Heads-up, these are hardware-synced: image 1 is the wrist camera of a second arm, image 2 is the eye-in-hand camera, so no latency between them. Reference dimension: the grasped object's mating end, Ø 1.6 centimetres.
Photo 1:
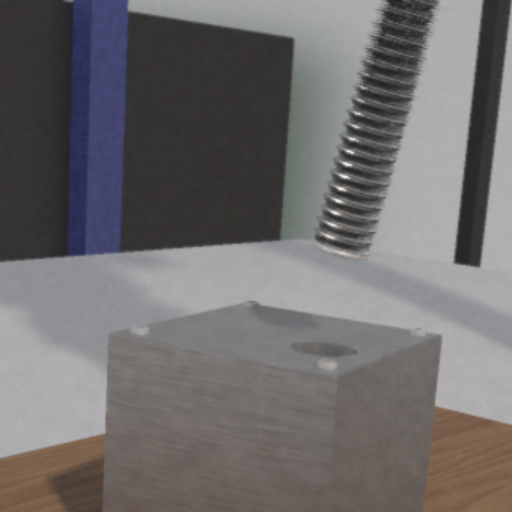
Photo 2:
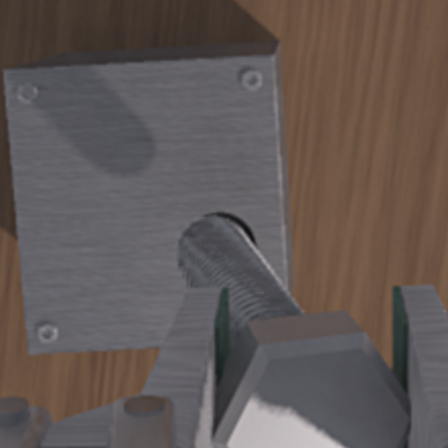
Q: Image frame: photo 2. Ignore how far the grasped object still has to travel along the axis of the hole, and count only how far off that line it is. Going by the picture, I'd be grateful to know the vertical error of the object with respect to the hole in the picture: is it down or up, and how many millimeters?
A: Up, 5.0 mm
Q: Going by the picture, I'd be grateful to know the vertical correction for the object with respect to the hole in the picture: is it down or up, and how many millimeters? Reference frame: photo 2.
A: Down, 5.0 mm
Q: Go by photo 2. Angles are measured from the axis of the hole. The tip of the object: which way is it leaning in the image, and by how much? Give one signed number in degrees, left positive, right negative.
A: 13°
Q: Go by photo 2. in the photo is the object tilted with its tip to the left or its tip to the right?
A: left
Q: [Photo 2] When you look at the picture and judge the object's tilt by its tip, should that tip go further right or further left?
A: The tip should go further right.
